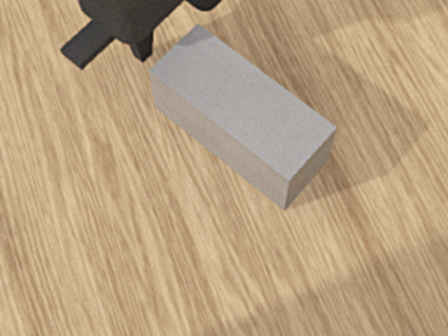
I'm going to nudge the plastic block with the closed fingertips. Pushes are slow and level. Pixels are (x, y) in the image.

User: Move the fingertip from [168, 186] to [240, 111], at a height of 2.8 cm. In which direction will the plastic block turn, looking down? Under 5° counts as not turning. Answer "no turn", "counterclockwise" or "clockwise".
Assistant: no turn
